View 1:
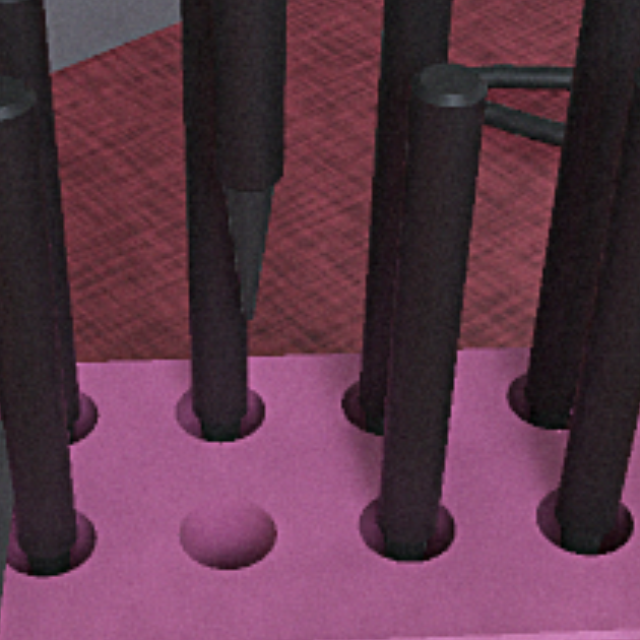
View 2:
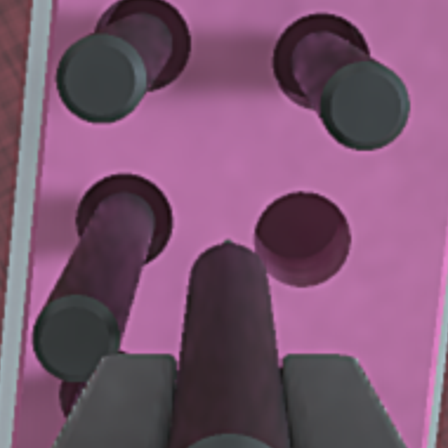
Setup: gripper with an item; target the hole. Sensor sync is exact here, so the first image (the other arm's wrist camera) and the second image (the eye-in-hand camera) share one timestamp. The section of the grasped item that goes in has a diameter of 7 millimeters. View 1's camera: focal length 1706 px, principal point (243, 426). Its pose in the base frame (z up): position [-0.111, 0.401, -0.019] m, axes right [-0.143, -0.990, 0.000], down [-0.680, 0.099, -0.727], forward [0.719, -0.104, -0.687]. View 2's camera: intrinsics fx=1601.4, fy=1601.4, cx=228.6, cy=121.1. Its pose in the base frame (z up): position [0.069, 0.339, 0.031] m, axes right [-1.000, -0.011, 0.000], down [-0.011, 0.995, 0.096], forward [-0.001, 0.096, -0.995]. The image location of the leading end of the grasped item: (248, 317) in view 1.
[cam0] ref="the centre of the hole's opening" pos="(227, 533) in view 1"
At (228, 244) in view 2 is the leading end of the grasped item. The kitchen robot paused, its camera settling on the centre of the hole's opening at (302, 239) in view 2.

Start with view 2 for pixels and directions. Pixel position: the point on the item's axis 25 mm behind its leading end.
(228, 283)

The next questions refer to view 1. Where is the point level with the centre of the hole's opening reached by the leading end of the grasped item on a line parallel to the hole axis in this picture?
(248, 477)

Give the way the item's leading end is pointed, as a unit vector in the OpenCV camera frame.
[0.00, 0.73, 0.69]

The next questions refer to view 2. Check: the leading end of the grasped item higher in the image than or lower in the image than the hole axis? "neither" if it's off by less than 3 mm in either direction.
higher

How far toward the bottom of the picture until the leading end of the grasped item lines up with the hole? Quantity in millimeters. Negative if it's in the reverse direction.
+5

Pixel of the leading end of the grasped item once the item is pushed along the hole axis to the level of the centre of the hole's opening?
(228, 207)

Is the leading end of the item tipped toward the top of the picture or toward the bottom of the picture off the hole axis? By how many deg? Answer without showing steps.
0°

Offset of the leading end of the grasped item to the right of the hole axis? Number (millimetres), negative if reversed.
-11

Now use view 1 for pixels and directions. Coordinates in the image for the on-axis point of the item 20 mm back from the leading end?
(249, 198)

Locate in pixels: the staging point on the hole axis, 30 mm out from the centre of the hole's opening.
(226, 379)

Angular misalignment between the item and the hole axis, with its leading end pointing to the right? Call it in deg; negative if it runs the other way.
0

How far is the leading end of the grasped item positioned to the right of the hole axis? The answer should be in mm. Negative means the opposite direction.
+3
